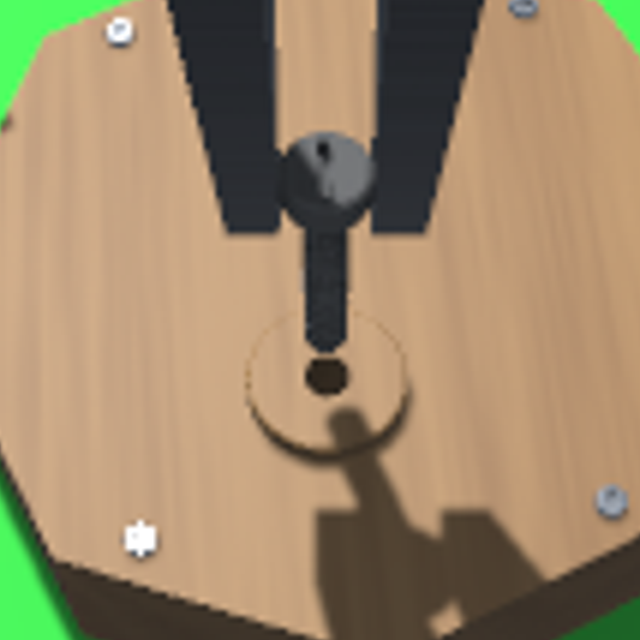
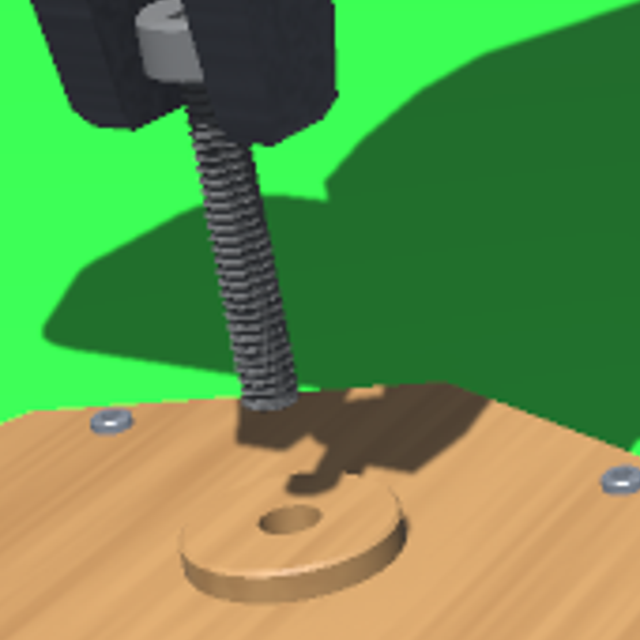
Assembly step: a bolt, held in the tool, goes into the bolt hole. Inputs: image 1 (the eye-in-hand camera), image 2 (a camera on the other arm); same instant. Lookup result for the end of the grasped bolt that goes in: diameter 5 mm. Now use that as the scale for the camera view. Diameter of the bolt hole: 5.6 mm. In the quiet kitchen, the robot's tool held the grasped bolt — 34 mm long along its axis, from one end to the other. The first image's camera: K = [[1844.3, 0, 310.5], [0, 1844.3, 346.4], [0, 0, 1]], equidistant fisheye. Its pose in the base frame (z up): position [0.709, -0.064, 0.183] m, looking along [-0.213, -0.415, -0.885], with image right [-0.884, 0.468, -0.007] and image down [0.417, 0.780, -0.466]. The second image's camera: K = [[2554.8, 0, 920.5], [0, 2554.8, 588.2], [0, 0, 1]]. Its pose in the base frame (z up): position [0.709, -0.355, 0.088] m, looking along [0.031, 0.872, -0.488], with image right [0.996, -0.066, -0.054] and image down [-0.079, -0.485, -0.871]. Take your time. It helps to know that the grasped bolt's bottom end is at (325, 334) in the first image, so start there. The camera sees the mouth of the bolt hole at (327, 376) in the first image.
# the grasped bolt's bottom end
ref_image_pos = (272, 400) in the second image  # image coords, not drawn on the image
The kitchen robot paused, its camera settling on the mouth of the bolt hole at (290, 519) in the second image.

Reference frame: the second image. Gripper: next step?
It's lined up and straight, so slide it straight in.
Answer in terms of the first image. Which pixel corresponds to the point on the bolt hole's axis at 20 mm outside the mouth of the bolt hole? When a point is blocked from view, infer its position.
(327, 293)
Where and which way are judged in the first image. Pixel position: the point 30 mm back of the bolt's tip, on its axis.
(325, 193)
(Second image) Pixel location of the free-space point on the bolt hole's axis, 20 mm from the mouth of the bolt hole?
(248, 309)
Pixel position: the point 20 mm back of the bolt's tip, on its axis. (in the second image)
(228, 179)
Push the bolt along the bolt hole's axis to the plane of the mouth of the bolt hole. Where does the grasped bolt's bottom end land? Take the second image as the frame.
(295, 517)
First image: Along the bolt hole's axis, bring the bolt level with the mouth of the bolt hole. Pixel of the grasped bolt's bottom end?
(325, 379)
